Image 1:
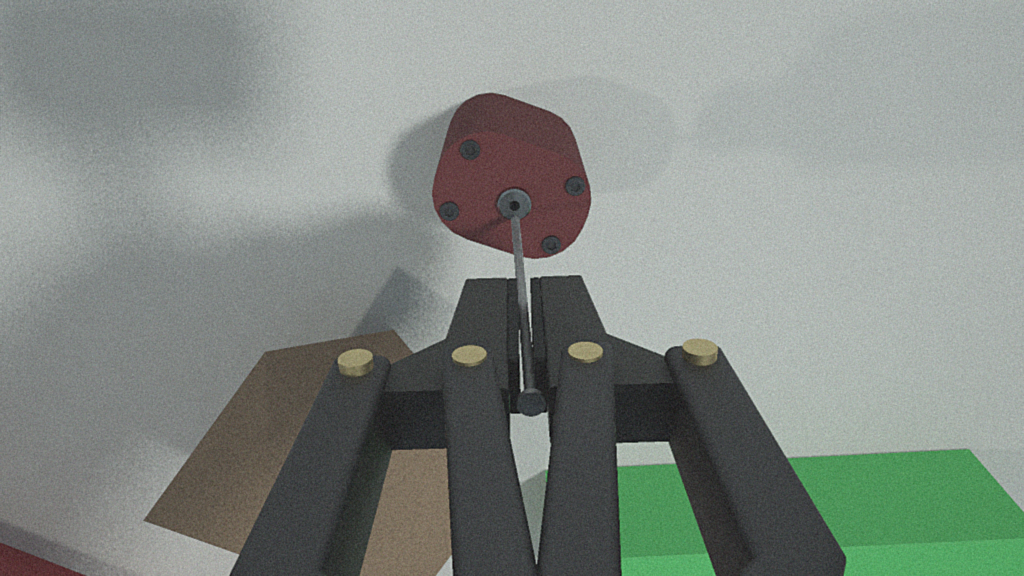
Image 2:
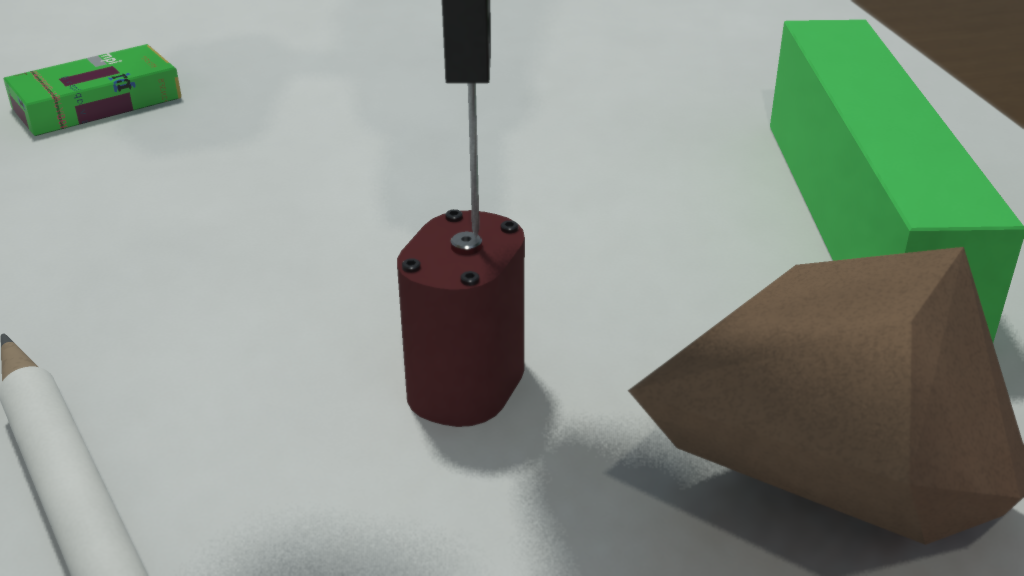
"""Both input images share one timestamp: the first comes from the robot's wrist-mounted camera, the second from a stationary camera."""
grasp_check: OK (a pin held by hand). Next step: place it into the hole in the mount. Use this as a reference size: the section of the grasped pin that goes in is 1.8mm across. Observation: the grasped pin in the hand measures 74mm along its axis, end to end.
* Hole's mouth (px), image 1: (514,205)
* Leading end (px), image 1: (514,216)
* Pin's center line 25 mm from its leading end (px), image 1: (518,260)
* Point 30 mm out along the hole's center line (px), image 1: (515,259)
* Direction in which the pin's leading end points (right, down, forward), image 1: [-0.03, -0.44, 0.90]
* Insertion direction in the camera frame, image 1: [-0.01, -0.44, 0.90]
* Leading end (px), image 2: (476,238)
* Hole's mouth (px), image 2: (466,238)
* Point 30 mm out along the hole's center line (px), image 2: (462,125)
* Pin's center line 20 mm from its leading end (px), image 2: (473,163)
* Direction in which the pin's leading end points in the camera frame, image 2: [0.01, 0.84, 0.54]
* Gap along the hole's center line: 0 mm
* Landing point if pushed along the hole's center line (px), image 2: (476,238)
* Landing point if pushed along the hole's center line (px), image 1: (514,215)
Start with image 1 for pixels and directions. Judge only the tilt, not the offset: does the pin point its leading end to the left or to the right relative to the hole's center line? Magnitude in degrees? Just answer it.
1.2° left
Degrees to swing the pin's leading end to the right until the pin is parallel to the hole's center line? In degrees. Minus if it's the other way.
1.2
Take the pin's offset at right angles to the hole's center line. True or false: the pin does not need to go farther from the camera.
True
